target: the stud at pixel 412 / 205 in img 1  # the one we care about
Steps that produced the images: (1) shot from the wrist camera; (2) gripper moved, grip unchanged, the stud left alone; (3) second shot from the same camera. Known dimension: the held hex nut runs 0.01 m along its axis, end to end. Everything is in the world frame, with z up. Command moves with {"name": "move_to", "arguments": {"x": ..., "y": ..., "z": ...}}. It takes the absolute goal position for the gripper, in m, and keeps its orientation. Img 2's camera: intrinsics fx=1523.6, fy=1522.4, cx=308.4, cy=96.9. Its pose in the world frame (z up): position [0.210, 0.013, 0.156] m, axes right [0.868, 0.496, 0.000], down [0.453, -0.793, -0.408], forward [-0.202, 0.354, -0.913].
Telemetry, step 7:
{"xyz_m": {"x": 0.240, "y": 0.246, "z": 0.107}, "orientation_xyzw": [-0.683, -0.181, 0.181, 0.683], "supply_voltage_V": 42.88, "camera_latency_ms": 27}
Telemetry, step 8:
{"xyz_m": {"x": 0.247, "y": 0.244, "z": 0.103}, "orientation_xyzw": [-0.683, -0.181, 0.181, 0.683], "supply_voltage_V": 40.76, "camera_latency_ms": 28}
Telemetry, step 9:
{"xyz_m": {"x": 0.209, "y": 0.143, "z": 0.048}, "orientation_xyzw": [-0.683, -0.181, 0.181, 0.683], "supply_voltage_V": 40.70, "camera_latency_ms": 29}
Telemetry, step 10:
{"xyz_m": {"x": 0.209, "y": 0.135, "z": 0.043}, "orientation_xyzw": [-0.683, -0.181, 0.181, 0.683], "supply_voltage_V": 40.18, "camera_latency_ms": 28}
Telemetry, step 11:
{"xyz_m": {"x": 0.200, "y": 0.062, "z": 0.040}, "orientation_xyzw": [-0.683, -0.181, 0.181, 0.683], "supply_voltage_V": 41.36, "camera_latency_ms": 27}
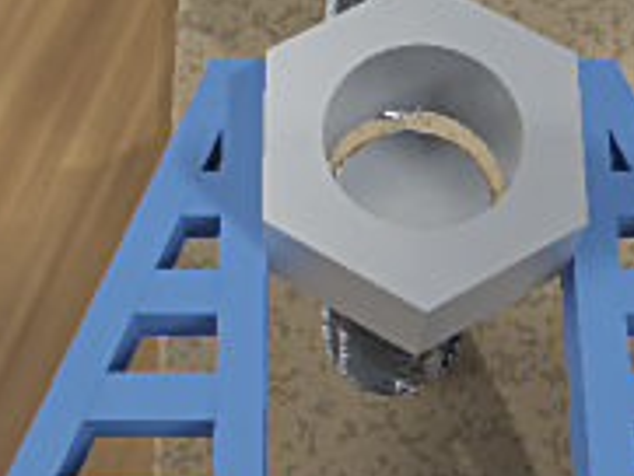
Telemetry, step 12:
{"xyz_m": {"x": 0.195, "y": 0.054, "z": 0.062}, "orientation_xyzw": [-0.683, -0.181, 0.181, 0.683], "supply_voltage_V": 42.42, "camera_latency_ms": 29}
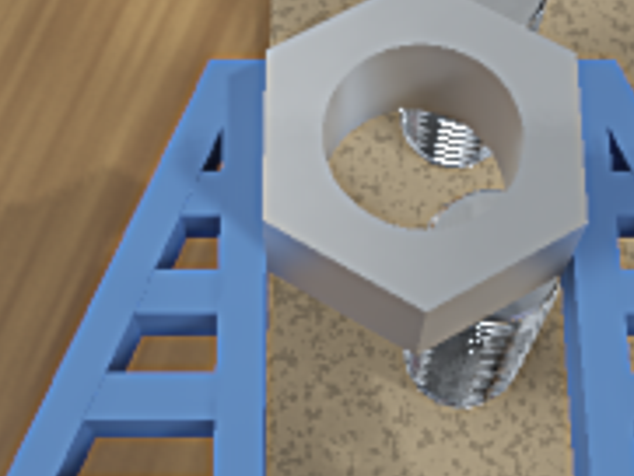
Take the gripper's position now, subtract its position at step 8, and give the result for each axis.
{"x": -0.052, "y": -0.190, "z": -0.041}
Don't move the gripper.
{"name": "move_to", "arguments": {"x": 0.195, "y": 0.054, "z": 0.062}}
